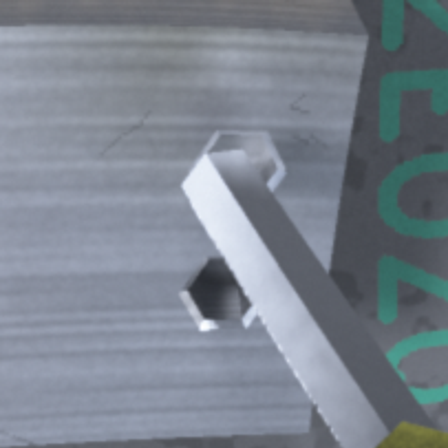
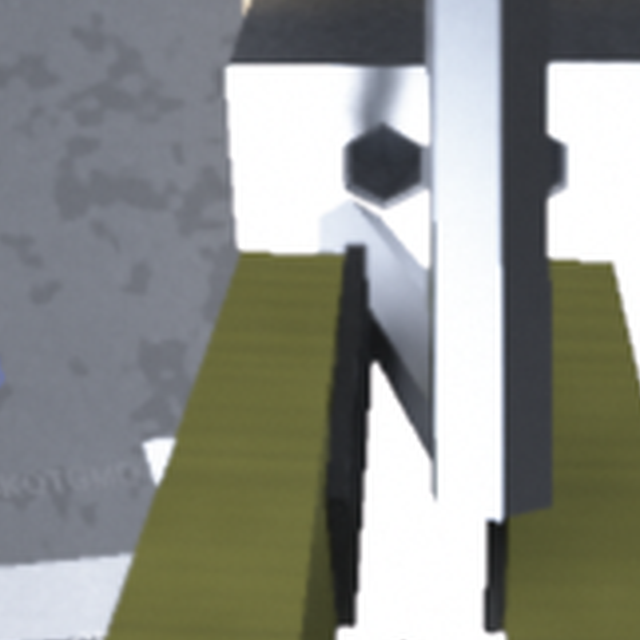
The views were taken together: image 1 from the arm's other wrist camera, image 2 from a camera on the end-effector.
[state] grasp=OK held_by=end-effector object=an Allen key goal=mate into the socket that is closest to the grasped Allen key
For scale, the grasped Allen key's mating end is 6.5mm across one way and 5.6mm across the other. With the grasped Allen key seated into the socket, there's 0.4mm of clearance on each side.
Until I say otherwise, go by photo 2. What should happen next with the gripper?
Swing the Allen key's rear end 7 deg to the left and 20 deg further from the camera, pivoting on its tip. Shift the Allen key 2.2 mm to the right and 2.8 mm nearer to the camera. Then slide it straight in.
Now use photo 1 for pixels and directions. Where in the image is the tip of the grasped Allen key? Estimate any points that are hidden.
(216, 178)
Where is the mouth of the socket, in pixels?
(237, 171)
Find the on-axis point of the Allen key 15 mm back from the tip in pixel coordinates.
(287, 286)
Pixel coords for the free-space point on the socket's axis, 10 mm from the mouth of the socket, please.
(244, 218)
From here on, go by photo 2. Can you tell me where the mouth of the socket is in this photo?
(384, 168)
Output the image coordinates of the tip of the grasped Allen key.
(348, 233)
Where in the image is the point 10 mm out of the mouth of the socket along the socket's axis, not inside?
(377, 219)
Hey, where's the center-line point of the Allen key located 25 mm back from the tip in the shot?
(380, 280)
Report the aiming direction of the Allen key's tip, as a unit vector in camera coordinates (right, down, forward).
[-0.16, -0.01, 0.99]
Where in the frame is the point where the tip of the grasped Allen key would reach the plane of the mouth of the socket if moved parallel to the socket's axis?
(355, 192)
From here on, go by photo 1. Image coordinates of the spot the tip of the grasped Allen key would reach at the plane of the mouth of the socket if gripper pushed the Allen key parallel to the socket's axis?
(213, 142)
